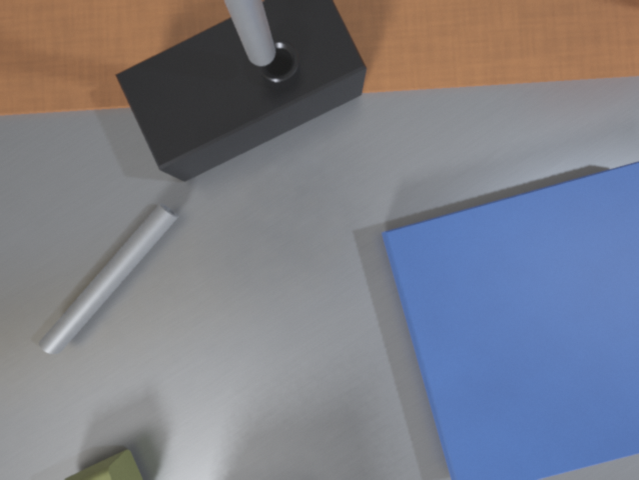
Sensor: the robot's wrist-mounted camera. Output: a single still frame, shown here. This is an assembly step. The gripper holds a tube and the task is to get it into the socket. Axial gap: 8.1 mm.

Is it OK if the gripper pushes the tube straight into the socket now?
No. Shift the tube 0.0041 m right and 0.0007 m farther from the camera. Then slide it straight in.
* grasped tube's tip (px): (261, 52)
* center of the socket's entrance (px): (277, 59)
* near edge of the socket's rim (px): (282, 73)
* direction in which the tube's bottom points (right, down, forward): [0.03, 0.03, 1.00]
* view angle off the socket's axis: 29°
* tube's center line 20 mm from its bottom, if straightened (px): (245, 6)
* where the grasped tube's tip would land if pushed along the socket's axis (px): (266, 66)
